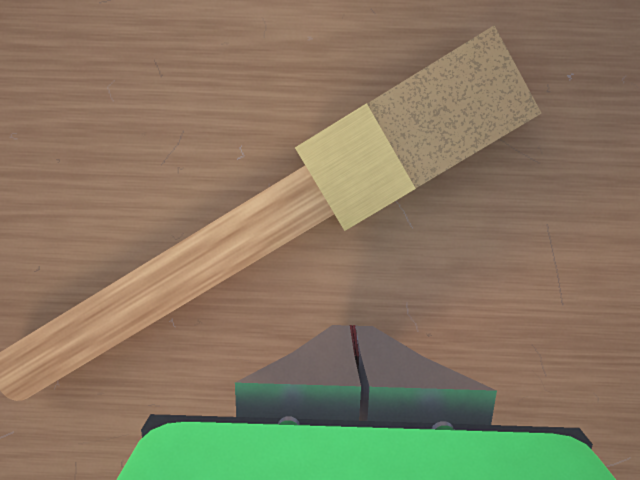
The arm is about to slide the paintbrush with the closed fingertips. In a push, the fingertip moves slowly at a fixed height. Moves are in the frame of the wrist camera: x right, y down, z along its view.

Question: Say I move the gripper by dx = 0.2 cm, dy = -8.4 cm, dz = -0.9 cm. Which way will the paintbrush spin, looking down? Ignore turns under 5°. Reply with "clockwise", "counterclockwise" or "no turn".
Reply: counterclockwise
